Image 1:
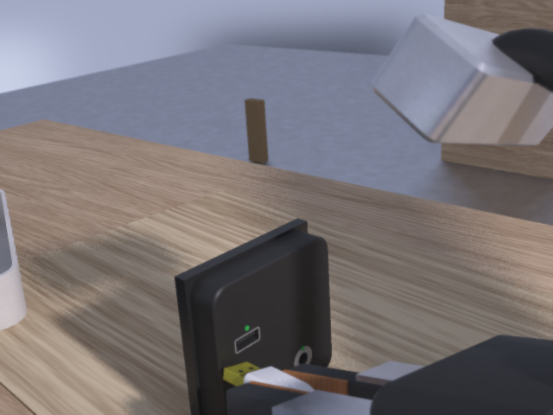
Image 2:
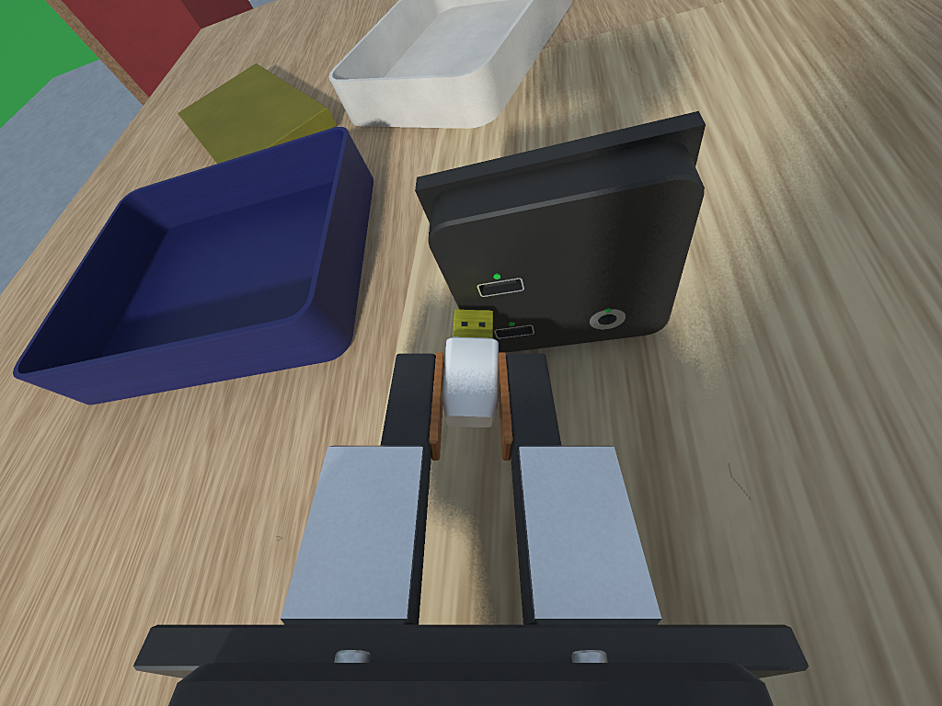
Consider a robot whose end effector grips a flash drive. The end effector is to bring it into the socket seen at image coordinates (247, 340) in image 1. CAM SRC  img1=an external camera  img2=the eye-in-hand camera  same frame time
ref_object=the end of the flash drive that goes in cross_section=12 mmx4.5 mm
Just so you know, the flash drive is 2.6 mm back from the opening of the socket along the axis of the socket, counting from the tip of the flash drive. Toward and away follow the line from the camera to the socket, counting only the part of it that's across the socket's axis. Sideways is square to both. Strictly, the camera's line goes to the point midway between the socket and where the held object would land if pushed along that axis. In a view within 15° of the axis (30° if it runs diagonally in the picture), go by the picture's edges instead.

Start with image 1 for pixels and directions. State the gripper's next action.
Turn the flash drive 15 degrees counterclockwise, as seen from its back end. Move the flash drive 12.2 mm up in the image and 2.4 mm away from the camera. Then guide it straight in.
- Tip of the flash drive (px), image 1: (235, 370)
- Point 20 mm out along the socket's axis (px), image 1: (286, 357)
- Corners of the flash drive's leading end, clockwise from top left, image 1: (223, 367), (247, 361), (245, 372), (222, 379)
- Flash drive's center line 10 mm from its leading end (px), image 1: (253, 379)
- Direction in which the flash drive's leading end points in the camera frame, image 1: [-0.72, -0.19, 0.67]
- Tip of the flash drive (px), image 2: (473, 313)
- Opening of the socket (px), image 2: (500, 287)
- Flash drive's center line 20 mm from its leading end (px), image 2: (471, 369)
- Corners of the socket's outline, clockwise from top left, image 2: (478, 285), (520, 278), (523, 289), (482, 296)
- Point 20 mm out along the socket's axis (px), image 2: (502, 344)
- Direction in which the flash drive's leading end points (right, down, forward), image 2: [0.04, -0.85, 0.52]
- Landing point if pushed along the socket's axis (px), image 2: (473, 307)
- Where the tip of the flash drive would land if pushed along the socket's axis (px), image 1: (230, 367)
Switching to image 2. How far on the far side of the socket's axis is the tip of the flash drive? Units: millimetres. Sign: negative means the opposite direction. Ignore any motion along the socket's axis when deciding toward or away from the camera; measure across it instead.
+9.3
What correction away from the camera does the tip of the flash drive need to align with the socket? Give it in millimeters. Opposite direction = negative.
-9.3
